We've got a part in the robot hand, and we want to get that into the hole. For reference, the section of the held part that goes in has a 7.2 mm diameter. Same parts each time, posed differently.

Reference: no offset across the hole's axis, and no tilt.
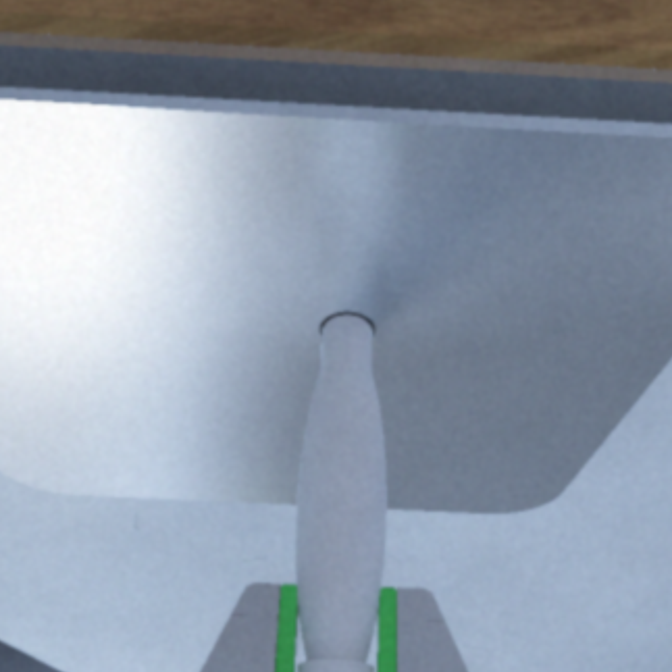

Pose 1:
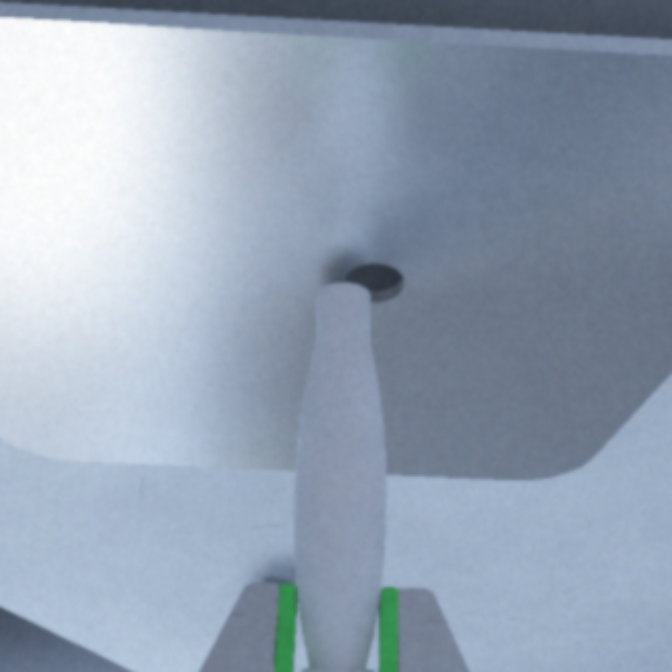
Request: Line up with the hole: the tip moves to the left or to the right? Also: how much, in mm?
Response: 4.0 mm right
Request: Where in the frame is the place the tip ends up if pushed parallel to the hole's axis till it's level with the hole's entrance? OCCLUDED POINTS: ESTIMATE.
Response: (343, 283)
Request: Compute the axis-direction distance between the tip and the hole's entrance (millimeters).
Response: 1.7

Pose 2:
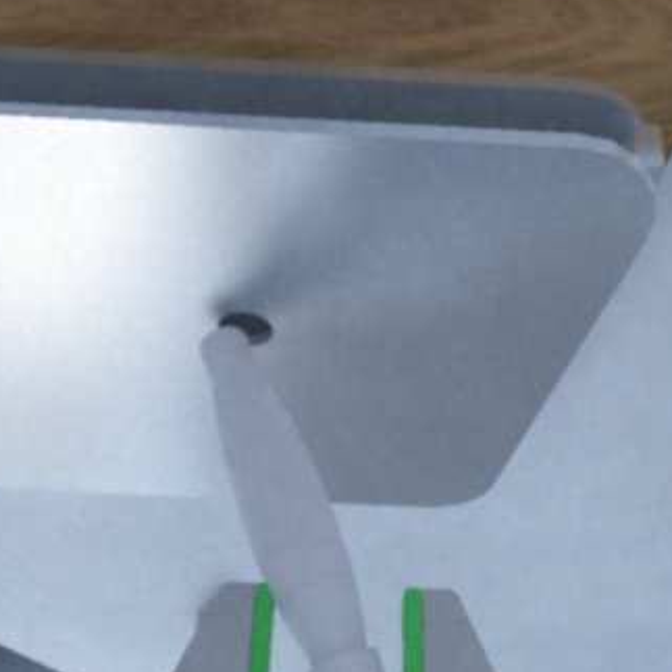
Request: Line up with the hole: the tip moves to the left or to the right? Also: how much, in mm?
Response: 3.2 mm right
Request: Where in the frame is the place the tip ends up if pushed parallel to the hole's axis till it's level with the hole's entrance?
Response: (223, 328)
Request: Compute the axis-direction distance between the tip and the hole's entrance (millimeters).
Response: 2.5

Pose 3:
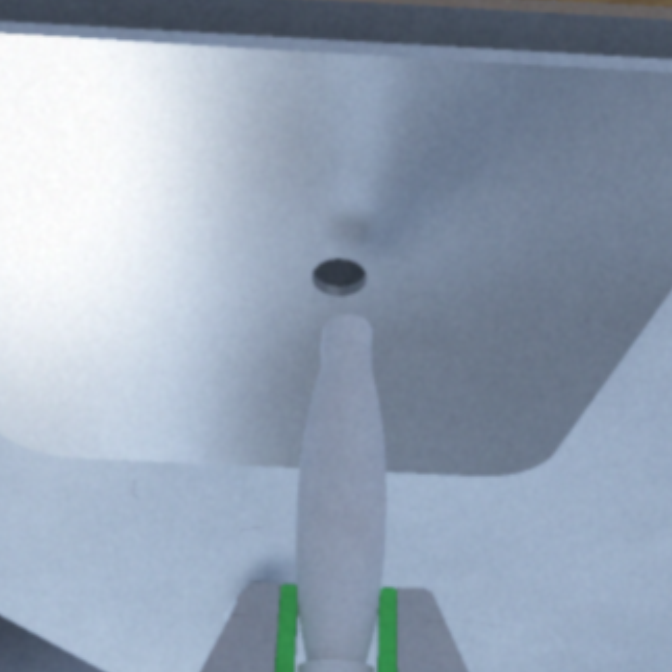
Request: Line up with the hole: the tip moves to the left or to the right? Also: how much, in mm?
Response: 1.5 mm left
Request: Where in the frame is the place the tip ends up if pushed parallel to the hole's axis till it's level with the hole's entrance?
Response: (349, 278)
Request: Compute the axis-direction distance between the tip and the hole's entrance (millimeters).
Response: 8.6

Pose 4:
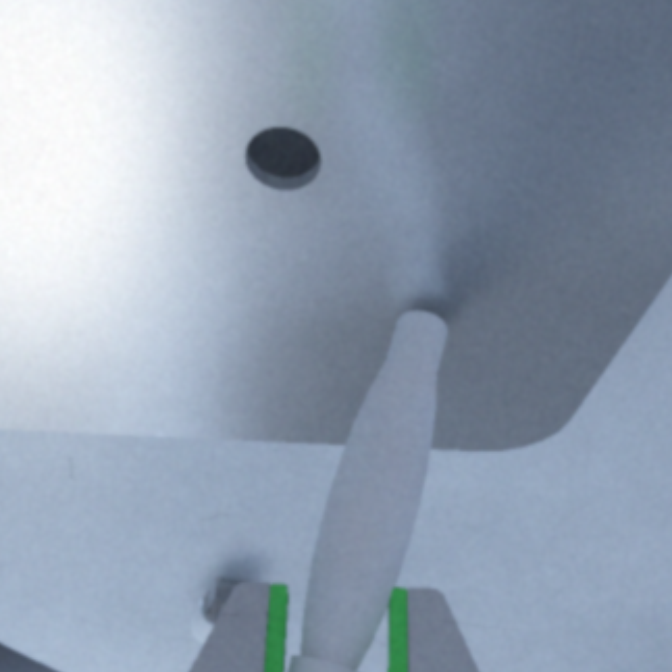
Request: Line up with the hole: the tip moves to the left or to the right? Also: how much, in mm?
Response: 17.6 mm left
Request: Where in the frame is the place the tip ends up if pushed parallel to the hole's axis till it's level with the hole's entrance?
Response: (422, 319)
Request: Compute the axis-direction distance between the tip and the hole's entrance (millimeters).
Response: 1.0
